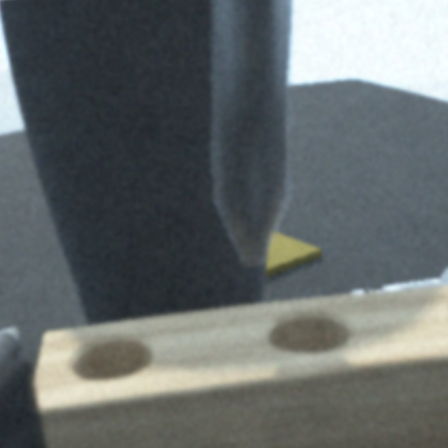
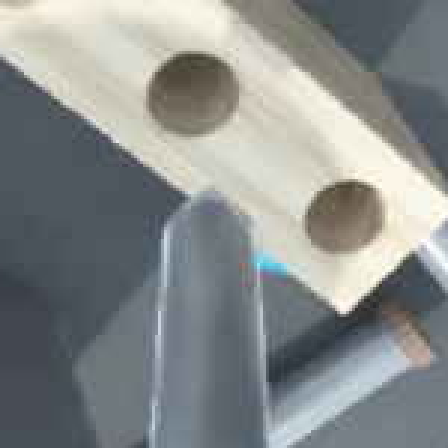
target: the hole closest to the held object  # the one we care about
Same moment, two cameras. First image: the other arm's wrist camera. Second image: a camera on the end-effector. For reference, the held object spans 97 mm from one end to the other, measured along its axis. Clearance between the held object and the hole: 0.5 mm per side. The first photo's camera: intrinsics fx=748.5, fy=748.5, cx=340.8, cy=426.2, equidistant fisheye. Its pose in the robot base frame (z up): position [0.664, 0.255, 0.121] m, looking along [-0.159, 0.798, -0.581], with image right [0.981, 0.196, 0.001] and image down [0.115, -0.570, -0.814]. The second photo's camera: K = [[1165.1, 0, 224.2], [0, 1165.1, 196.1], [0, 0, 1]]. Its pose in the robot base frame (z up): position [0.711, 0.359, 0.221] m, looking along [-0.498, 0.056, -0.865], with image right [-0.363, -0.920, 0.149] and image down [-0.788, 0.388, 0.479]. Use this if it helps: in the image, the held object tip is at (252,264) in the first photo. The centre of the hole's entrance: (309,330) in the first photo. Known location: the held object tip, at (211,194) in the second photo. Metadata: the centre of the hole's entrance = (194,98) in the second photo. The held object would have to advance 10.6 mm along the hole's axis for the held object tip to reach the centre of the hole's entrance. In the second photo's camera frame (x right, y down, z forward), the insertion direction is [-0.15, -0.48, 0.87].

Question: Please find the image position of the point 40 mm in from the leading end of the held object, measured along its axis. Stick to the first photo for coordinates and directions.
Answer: (252,35)
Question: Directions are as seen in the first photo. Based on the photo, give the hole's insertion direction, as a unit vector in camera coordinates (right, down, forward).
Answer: [0.00, 0.81, 0.58]
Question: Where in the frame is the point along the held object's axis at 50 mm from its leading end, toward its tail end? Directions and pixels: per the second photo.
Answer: (210,430)
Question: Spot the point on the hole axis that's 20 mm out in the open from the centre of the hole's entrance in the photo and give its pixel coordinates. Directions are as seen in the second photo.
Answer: (212,156)
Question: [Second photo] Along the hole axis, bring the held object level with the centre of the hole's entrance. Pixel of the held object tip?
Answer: (201,162)
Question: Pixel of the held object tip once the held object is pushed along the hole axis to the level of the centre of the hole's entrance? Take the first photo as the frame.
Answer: (255,317)
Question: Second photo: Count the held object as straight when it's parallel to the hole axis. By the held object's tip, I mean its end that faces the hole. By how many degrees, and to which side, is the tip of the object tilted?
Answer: 8.7° to the right
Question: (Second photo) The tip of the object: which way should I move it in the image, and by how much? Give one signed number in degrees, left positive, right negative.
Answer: 8.7°
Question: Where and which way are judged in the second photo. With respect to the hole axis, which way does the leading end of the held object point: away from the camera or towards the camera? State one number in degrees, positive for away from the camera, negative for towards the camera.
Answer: -1.5
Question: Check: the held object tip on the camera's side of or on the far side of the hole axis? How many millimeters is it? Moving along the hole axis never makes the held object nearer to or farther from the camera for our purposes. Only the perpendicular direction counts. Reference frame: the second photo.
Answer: far side, 11 mm
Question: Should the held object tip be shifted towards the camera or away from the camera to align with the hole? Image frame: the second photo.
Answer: towards
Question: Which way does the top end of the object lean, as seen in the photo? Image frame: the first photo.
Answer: Right
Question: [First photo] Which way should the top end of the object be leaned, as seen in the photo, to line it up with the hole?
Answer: Left
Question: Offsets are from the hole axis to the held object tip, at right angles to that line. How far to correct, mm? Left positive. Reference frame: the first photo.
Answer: -9 mm
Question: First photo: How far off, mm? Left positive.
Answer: 9 mm
